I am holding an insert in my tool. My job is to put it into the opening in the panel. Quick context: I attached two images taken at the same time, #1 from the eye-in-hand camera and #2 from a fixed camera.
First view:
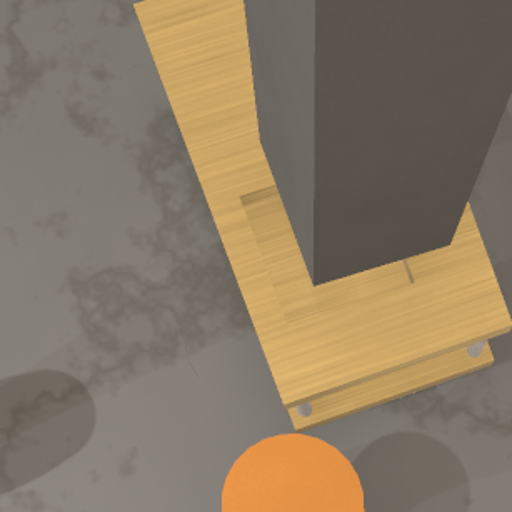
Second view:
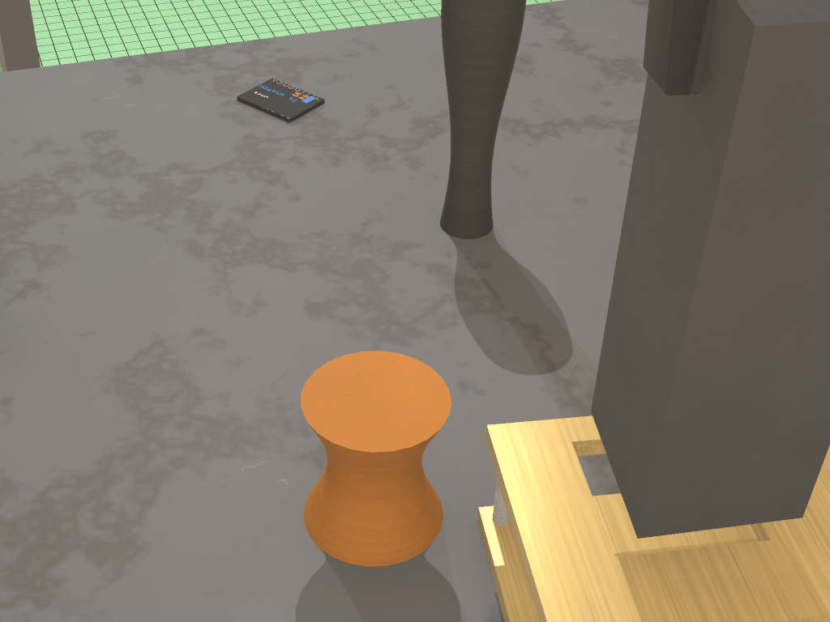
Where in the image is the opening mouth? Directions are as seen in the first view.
(327, 240)

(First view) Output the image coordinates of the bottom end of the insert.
(357, 194)

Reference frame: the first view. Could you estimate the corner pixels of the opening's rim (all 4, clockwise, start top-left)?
(239, 196), (367, 154), (414, 282), (287, 326)

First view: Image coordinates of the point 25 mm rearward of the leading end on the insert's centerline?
(363, 136)

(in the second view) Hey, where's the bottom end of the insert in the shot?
(692, 462)

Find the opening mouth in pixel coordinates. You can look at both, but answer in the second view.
(667, 489)

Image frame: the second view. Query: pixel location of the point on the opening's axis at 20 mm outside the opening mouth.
(680, 433)

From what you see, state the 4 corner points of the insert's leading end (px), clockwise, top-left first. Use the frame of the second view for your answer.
(590, 411), (741, 394), (802, 517), (637, 538)

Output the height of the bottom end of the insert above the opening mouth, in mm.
19.4

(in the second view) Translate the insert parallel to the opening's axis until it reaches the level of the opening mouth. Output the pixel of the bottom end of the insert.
(678, 516)

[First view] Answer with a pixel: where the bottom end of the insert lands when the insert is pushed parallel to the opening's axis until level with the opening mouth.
(358, 230)

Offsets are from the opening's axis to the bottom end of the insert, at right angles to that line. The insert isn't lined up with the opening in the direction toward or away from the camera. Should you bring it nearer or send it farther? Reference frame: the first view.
Nearer

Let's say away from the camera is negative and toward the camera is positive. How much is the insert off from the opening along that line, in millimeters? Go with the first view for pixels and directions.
-2.5 mm

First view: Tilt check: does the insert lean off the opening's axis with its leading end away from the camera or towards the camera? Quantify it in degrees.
1° away

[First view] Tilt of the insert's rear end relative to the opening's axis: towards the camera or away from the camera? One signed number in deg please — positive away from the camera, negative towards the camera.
-1

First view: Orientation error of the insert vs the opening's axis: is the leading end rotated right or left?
left

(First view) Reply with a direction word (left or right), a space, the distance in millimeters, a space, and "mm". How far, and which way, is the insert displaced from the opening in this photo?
right 9.3 mm

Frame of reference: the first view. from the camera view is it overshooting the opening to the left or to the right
to the right

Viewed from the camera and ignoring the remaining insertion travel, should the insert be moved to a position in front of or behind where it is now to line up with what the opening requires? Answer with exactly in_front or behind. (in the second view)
behind

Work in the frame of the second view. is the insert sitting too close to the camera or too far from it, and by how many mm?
too close to the camera, 8.5 mm
